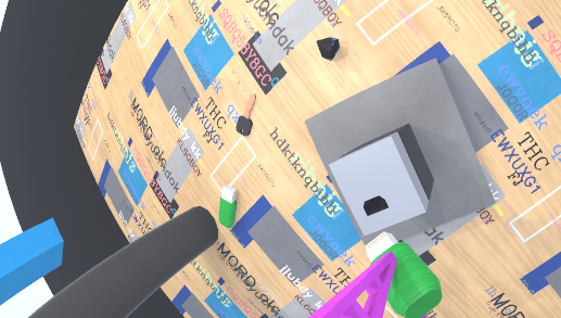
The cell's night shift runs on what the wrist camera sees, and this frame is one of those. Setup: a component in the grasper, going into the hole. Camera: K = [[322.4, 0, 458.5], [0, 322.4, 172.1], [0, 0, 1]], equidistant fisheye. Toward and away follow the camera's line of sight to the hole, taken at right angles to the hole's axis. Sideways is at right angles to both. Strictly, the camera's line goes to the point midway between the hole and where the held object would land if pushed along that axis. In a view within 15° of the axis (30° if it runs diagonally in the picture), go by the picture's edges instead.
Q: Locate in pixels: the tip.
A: (379, 244)
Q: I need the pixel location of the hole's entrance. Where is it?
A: (374, 205)
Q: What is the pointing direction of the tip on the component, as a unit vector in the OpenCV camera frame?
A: [-0.54, -0.34, 0.77]
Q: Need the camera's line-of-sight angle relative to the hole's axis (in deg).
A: 24
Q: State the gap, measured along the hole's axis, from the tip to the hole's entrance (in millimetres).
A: 54.1
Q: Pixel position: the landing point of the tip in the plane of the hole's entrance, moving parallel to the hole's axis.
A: (396, 207)
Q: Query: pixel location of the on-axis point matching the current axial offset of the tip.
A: (351, 241)
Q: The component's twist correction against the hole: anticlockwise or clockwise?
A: The twist correction is clockwise.
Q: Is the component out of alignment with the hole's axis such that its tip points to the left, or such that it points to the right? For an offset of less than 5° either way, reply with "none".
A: Left
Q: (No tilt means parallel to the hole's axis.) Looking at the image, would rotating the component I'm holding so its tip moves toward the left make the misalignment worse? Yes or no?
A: Yes
